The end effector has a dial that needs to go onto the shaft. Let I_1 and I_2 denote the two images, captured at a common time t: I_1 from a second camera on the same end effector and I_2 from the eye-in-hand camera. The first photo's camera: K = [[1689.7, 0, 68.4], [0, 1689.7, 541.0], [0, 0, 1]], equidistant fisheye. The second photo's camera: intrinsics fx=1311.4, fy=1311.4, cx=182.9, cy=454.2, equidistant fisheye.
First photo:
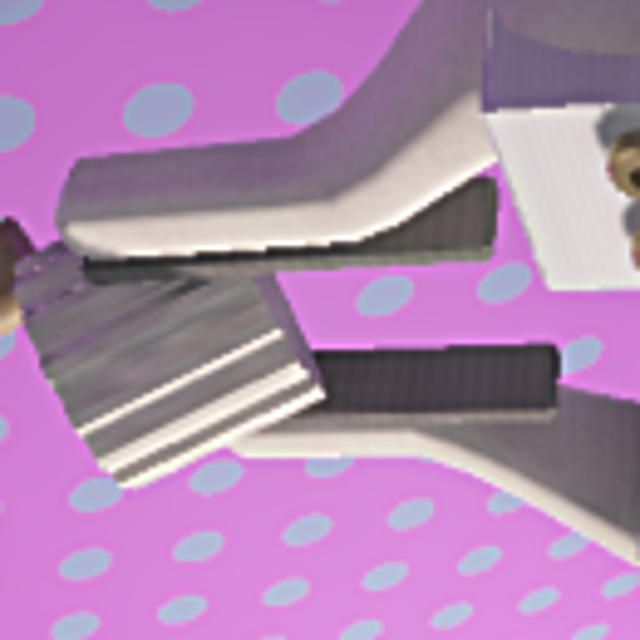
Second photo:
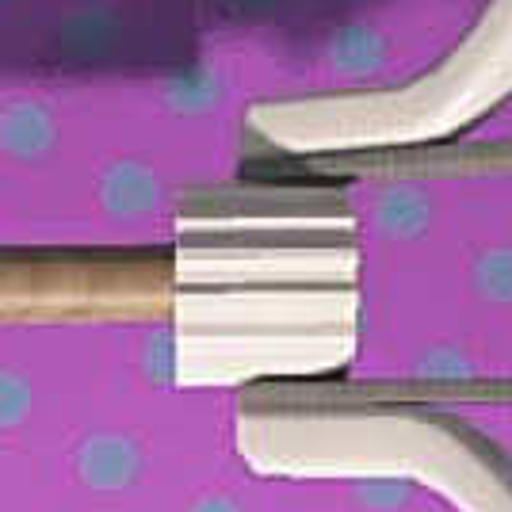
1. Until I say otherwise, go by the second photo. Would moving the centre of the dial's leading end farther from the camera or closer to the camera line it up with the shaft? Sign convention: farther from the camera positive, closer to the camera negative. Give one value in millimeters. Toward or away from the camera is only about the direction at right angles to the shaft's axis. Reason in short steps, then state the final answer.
The second photo: leading end at (176, 283), shaft at (175, 282)
The first photo: leading end at (76, 374), shaft at (32, 261)
Let g be the gap along the axis, d the offset away from the second photo's camera, and s the offset downward in the second photo
s ≈ 0.1 mm
In the second photo it looks 0.1 mm out along the axis: 1.0 g + 0.01 d = 0.1
In the first photo it looks 9.6 mm across the axis (down is positive): -0.81 d + 0.59 s = 9.6
Solving: g = 0.2 mm, d = -11.8 mm
=> +11.8
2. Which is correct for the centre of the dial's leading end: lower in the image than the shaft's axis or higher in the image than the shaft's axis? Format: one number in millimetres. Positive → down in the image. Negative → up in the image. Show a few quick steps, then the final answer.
Leading end at (176, 283), shaft at (175, 282)
Gap along the axis ≈ 0.2 mm
Pushed straight on, it lands at (174, 283)
Its miss has a component of 1.4 px down in the image
Scale that way ≈ 9.44 px/mm
Offset = 1.4 / 9.44 = 0.1 mm
=> +0.1
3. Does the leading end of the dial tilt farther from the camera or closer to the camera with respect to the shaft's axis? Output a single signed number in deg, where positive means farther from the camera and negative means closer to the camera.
0
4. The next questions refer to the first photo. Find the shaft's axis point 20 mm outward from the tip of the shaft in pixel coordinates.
(246, 152)
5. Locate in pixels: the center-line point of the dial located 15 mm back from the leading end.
(243, 290)
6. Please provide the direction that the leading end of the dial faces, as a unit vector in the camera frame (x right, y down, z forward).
[-0.87, 0.42, 0.26]
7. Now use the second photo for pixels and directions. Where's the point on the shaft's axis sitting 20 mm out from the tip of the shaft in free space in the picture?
(356, 283)
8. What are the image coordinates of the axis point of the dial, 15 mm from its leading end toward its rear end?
(324, 282)
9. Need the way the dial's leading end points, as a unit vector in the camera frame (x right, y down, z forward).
[-1.00, 0.01, 0.01]
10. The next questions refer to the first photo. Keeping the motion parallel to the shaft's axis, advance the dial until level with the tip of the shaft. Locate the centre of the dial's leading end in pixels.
(73, 376)
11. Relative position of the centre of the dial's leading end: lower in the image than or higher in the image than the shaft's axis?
Lower
